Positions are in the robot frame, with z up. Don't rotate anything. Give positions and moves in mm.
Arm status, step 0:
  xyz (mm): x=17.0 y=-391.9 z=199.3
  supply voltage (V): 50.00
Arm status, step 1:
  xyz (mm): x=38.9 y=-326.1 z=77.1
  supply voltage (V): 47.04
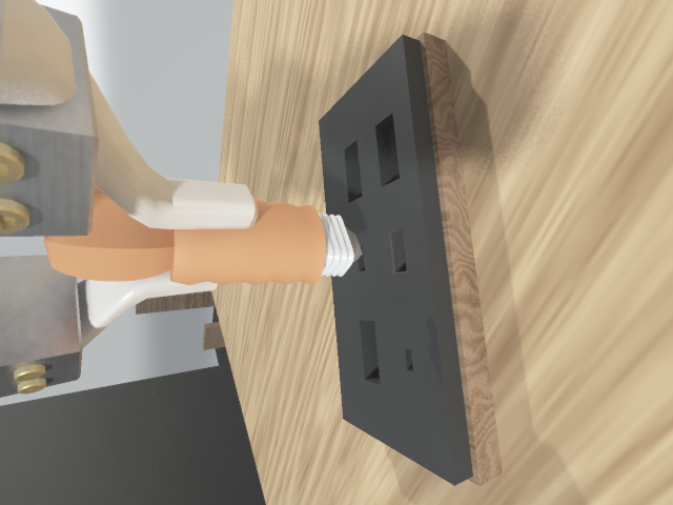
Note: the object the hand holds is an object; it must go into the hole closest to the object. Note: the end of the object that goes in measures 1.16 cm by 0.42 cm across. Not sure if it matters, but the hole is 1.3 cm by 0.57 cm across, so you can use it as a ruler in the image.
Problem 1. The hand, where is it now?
x=38.9 y=-326.1 z=77.1

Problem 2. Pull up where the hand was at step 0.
x=17.0 y=-391.9 z=199.3
